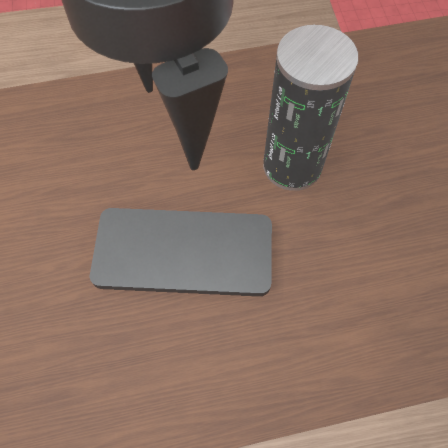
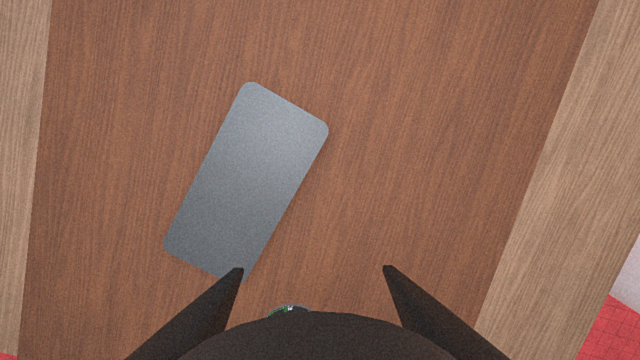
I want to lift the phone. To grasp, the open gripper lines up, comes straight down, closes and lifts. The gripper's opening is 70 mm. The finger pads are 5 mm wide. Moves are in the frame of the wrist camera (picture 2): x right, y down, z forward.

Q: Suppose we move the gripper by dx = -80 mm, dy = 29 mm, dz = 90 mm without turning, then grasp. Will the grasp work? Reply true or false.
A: false
